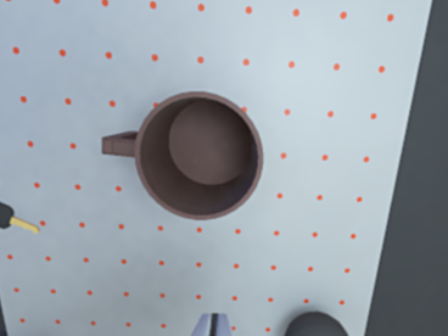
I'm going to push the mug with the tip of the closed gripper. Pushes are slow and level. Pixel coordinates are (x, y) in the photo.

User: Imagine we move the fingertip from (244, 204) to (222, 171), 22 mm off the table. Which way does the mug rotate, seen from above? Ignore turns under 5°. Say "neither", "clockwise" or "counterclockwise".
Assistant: neither
